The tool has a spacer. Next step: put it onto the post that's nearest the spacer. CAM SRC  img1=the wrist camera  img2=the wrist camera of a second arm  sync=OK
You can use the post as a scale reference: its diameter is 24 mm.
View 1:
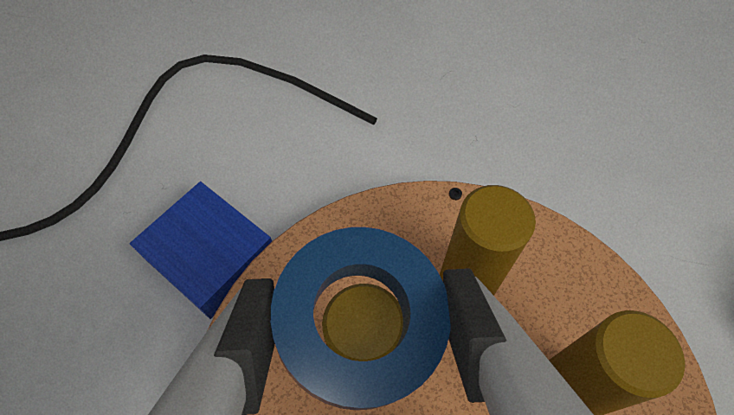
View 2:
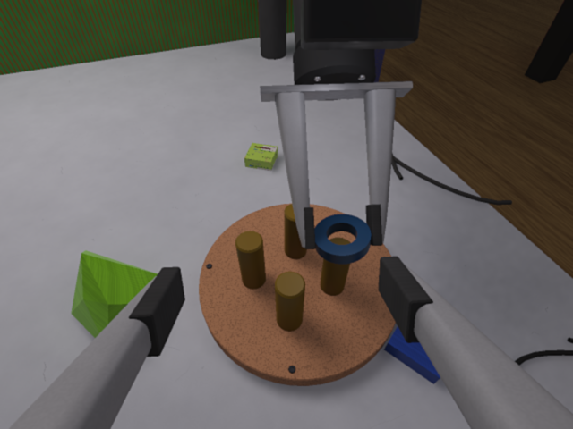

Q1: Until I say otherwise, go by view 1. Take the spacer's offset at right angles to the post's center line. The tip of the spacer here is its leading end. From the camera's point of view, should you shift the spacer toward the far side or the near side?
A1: The far side

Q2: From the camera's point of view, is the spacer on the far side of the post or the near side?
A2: The near side

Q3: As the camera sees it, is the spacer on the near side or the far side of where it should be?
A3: the near side

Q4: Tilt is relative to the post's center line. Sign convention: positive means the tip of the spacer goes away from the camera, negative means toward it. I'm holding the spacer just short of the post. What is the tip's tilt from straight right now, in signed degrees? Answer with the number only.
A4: 5

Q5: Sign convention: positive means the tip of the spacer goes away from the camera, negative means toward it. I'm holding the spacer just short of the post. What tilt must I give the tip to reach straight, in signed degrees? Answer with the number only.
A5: -5

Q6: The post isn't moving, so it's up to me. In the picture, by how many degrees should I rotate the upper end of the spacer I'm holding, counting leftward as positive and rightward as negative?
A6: 7°

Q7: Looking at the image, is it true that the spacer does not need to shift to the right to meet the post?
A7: No
